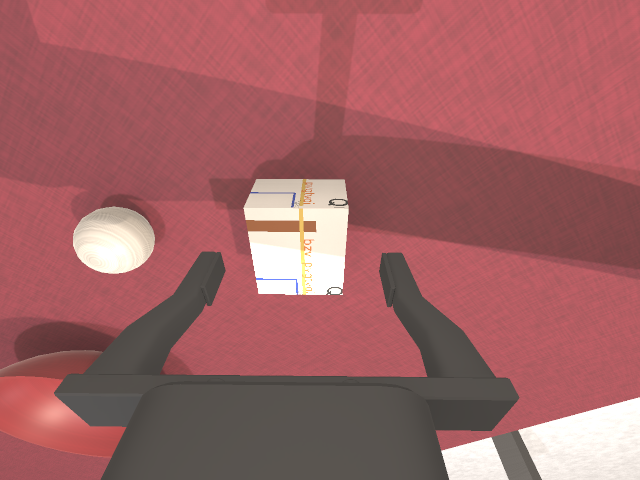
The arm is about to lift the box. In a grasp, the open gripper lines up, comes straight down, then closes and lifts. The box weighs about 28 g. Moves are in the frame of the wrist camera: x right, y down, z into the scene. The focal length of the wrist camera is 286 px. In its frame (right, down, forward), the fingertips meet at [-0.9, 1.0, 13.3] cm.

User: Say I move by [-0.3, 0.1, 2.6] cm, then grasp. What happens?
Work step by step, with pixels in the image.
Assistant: Open fingertips: [234, 259] and [365, 260]
Their height above the table: 3.7 cm
Way in: clear.
Between the pads: nothing. They close 0.3 cm short of it.
Answer: The fingers miss it, and close on air.

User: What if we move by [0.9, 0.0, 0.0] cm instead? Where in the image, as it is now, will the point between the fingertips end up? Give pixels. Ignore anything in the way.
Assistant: [321, 261]

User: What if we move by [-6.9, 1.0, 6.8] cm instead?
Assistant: [209, 269]

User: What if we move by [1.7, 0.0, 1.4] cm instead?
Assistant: [335, 260]

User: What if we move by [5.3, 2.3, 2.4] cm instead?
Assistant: [401, 299]

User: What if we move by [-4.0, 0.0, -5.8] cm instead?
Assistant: [135, 277]

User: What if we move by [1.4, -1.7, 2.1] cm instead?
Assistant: [329, 226]

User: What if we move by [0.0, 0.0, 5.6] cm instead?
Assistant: [307, 255]

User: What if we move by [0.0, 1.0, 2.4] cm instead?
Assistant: [304, 275]
